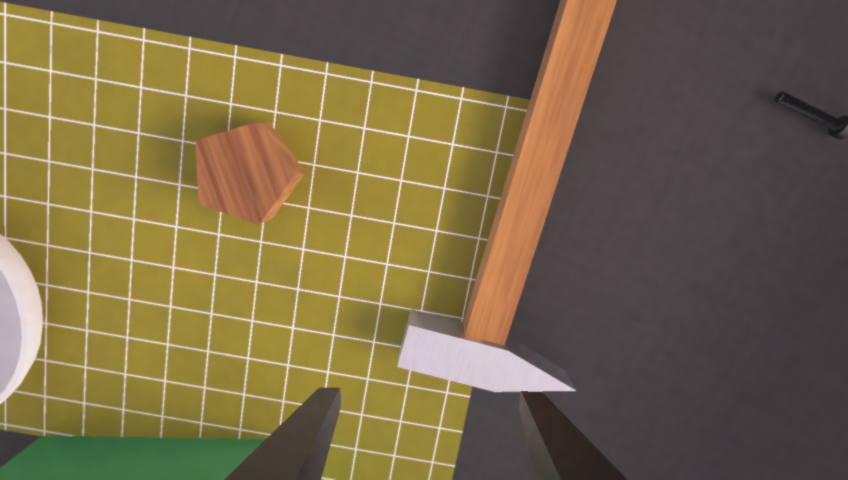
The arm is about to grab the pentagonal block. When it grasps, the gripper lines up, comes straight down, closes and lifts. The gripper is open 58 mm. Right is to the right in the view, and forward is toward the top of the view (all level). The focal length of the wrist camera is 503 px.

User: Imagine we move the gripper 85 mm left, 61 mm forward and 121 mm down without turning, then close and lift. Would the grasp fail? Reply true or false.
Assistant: true
